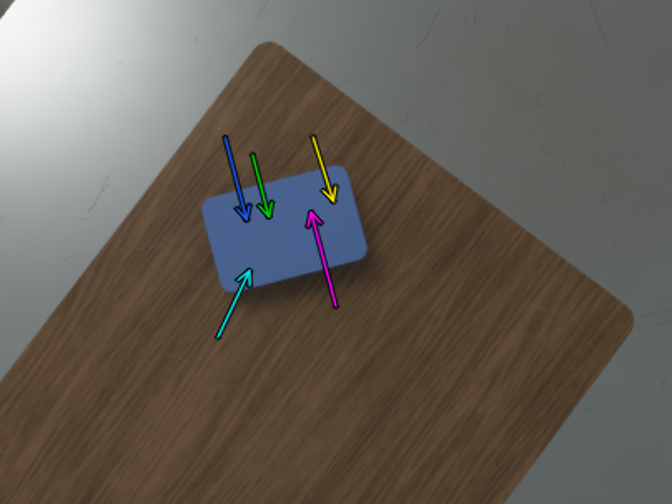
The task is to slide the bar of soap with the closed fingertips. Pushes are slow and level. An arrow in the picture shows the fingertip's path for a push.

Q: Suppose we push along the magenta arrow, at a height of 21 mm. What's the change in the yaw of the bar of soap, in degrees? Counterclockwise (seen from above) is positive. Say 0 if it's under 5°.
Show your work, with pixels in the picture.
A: The push goes from (336, 306) to (311, 212).
In the picture, it goes mostly up.
The center of mass is at (281, 228).
The push's line passes right of the center of mass.
Pushing up, right of the center of mass, turns it counterclockwise.
Answer: 42
